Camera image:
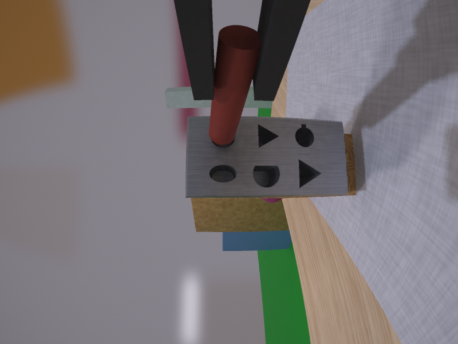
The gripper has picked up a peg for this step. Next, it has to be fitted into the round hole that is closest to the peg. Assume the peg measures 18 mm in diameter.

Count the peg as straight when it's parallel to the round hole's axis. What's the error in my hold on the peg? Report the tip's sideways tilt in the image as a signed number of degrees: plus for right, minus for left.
-6°
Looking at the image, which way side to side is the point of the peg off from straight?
Left
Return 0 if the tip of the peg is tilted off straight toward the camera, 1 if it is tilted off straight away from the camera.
0
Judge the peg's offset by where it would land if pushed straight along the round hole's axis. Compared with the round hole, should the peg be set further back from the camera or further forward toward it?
Further back
